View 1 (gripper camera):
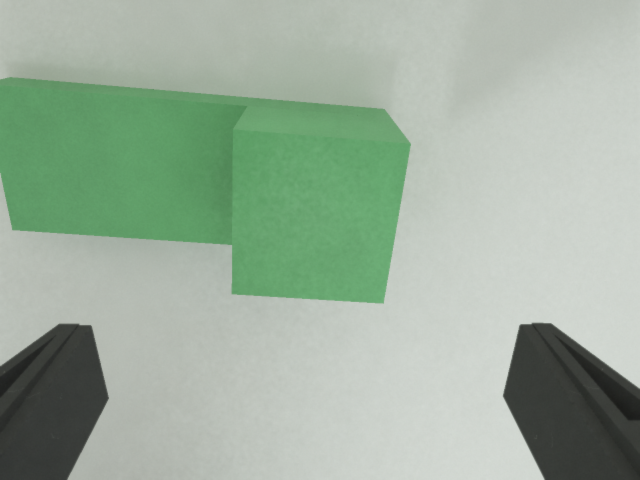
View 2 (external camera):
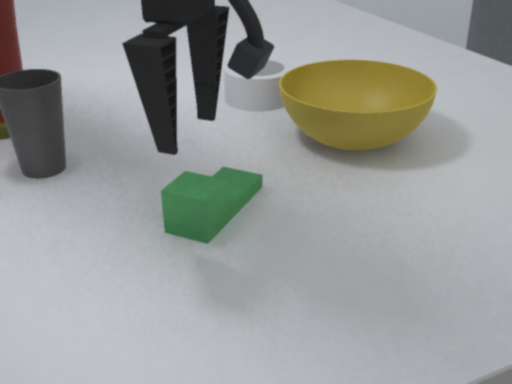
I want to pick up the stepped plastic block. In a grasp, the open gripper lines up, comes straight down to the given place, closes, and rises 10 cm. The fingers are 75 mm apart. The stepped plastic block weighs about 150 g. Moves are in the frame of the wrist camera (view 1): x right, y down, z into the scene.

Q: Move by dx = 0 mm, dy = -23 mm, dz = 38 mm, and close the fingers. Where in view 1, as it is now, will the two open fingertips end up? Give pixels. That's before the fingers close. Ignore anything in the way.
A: (169, 235) and (454, 236)

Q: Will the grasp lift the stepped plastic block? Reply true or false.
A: false
